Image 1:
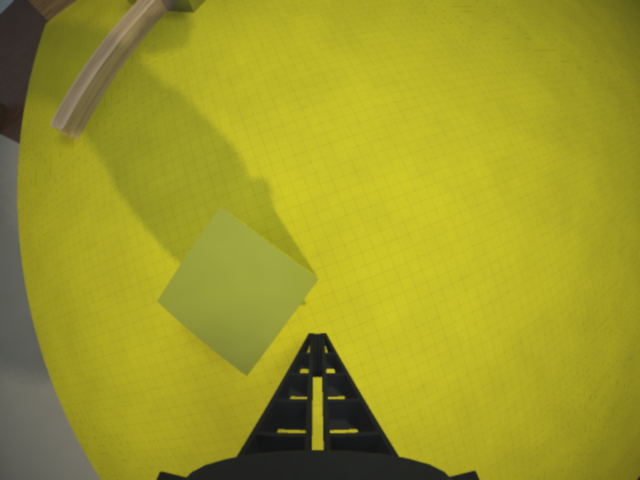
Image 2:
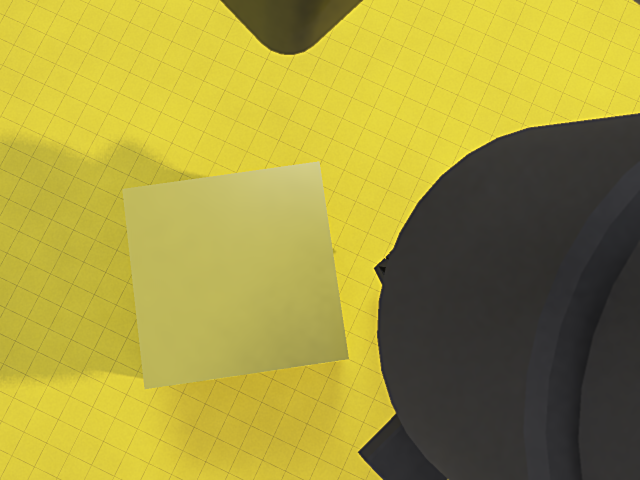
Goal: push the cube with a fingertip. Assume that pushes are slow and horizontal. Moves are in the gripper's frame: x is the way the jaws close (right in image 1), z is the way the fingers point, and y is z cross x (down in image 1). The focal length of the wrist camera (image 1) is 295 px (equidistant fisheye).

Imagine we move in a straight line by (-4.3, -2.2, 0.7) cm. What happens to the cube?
It slides, and turns clockwise by about 25° (seen from above).

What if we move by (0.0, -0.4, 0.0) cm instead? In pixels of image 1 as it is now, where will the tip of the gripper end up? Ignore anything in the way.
(317, 330)

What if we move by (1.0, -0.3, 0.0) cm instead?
(336, 331)
